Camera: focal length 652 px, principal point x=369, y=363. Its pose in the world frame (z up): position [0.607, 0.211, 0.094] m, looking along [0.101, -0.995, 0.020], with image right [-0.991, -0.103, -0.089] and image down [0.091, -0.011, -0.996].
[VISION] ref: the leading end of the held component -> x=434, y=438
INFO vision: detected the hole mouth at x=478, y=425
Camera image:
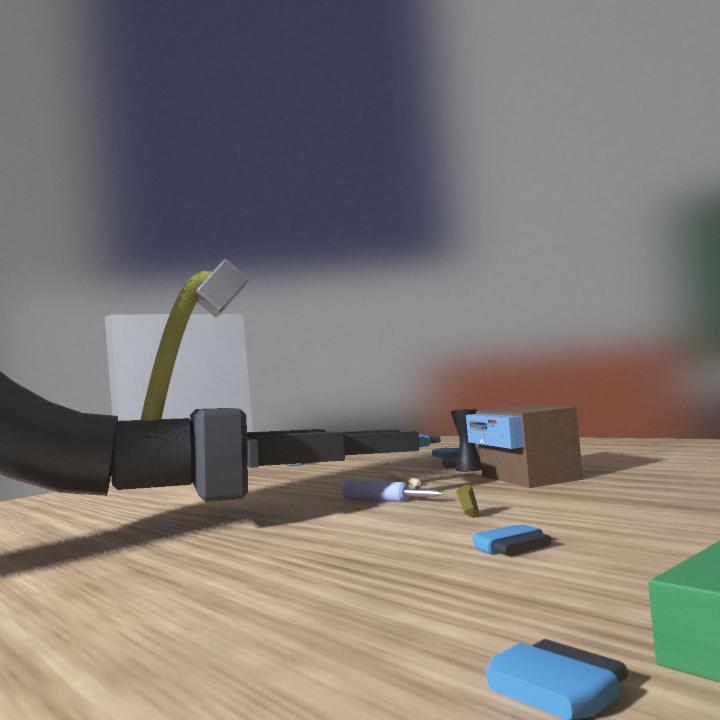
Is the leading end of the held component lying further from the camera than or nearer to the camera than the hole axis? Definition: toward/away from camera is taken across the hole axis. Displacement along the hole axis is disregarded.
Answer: Nearer
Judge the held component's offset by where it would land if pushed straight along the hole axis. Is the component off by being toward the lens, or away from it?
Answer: Toward the lens, 5.2 mm.
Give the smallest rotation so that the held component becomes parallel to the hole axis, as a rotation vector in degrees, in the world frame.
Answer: [0, -1, 5]
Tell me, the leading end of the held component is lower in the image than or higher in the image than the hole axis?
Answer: Lower
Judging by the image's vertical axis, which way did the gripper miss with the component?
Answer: Down
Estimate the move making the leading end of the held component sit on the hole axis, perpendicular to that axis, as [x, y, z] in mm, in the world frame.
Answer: [2.3, -5.2, 4.9]
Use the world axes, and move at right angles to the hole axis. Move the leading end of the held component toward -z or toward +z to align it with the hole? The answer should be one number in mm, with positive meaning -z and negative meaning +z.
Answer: -4.9
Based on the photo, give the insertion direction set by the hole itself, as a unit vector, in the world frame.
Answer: [-0.91, -0.40, 0.00]
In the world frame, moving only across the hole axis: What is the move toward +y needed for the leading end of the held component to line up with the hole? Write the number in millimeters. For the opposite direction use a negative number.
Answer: -5.2
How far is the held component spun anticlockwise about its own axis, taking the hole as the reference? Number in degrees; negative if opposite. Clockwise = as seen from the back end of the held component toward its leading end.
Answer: +1
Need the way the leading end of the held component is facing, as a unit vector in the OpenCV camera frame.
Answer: [0.97, -0.10, 0.22]
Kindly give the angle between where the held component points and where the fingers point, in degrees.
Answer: 7
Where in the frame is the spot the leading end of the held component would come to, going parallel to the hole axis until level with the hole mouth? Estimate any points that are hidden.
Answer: x=482, y=432
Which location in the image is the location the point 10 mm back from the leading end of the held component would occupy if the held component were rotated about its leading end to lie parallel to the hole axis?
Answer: x=423, y=439
